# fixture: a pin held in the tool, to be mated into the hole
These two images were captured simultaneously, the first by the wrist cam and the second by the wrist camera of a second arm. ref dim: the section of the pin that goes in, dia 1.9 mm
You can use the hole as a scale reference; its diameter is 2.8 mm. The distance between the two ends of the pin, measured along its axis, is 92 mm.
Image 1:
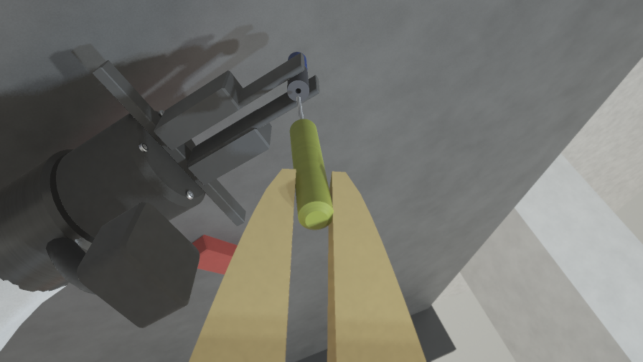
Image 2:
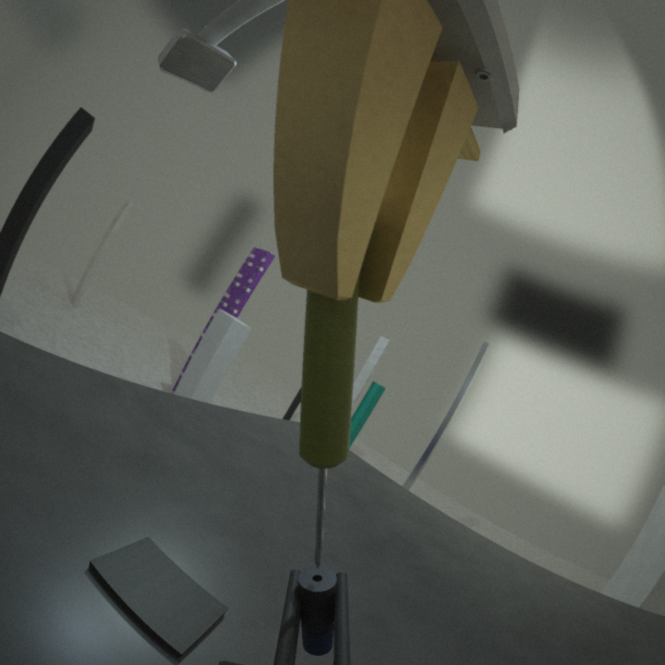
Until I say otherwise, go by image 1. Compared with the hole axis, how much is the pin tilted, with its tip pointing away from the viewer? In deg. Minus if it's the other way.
0

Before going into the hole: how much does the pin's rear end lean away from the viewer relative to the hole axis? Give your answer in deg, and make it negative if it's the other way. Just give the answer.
0

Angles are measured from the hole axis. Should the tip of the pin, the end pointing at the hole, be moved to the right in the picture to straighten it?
Yes

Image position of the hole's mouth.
(298, 91)

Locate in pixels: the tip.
(297, 95)

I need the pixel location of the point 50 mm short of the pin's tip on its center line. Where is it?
(305, 149)

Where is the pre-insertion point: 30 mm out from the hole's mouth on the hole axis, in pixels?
(299, 118)

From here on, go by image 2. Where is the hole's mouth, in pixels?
(317, 578)

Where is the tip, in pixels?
(317, 568)

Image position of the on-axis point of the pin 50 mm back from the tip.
(327, 390)

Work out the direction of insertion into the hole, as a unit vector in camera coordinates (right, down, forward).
[-0.03, 1.00, 0.02]

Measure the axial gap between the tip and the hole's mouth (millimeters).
4.9 mm

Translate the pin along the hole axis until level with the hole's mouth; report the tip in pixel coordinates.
(317, 579)

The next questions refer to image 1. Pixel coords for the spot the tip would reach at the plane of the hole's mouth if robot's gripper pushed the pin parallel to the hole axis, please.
(297, 91)
